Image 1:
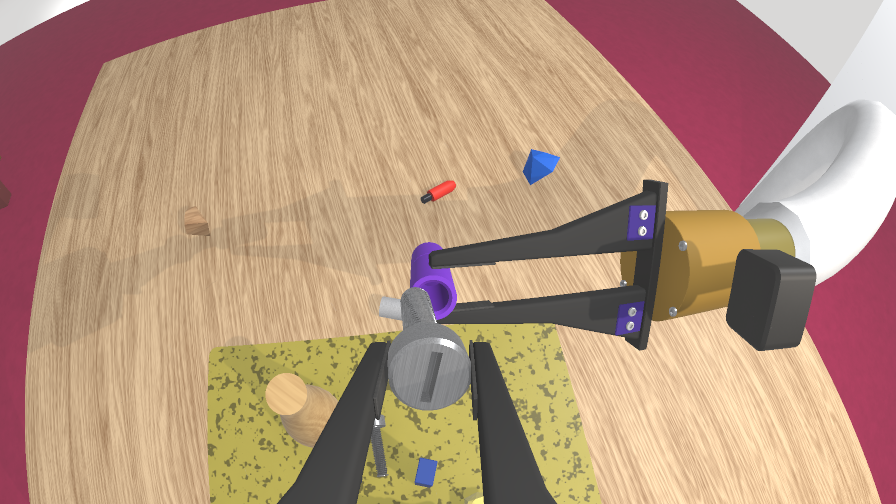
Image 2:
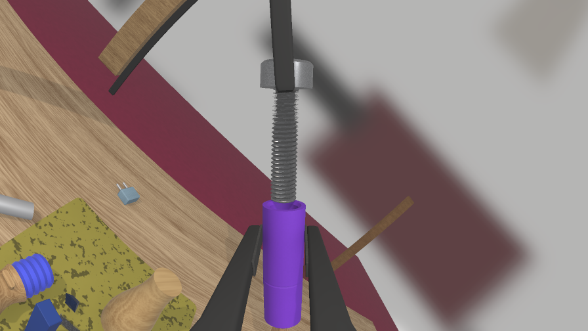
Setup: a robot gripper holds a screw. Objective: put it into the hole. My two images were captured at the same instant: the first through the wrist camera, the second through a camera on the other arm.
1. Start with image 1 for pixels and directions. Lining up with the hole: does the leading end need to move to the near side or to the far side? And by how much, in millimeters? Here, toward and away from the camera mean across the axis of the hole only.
near side, 0.5 mm
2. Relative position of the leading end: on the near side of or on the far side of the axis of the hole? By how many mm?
far side, 0.5 mm
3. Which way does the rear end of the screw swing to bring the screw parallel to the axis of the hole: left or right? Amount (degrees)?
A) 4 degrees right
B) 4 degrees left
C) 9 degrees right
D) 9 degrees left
B
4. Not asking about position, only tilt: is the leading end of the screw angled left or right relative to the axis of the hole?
left
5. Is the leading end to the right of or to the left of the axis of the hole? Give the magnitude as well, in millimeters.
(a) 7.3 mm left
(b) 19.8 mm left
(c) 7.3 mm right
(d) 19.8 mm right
a
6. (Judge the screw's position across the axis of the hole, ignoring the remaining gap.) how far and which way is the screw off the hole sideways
7.3 mm left
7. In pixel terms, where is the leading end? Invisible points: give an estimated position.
(415, 300)
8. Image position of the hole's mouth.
(433, 298)
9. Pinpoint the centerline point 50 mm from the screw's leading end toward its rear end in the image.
(426, 357)
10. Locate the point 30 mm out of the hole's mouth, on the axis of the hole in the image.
(436, 327)
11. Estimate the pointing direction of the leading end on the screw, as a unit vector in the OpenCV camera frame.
[-0.16, -0.21, 0.96]
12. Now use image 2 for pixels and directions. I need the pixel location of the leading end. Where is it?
(283, 199)
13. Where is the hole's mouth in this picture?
(284, 204)
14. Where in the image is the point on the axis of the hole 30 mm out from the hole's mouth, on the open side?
(285, 136)
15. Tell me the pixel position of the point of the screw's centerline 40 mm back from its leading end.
(285, 111)
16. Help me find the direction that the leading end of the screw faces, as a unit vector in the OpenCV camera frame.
[-0.03, 0.98, 0.20]
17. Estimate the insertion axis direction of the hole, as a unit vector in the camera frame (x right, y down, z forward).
[-0.03, 0.99, 0.13]
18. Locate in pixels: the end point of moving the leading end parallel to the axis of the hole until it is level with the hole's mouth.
(283, 200)
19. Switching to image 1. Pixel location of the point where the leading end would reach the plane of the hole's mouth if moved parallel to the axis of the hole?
(415, 300)
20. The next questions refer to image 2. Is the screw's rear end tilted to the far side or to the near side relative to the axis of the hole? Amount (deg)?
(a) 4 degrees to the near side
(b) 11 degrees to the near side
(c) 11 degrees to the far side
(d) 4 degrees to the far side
a
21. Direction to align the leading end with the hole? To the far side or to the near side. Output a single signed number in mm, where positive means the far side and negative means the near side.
-7.3
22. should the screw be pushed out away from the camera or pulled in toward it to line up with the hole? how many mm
pulled in toward the camera, 7.3 mm
